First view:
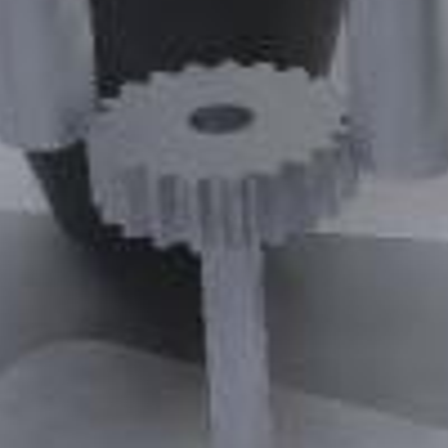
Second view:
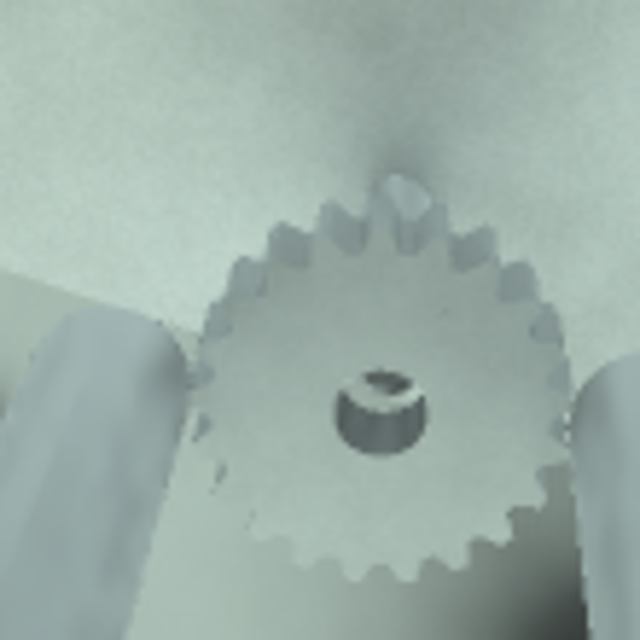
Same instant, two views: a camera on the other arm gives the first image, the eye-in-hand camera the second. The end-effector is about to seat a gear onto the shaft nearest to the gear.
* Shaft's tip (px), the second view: [383, 366]
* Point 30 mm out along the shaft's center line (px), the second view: [368, 549]
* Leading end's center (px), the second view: [383, 370]
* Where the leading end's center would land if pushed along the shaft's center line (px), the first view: [226, 191]
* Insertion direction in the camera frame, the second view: [0.01, -0.47, 0.89]
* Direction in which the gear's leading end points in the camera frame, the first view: [0.02, 0.86, 0.51]
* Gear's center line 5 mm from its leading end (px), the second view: [381, 395]
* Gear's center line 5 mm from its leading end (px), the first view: [223, 147]
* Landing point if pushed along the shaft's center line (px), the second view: [384, 367]
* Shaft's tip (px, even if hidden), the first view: [227, 191]
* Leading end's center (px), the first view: [226, 186]
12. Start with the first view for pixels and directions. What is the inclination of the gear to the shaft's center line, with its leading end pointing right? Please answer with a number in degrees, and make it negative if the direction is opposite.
1
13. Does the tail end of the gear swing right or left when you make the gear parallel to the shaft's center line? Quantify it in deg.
1° right
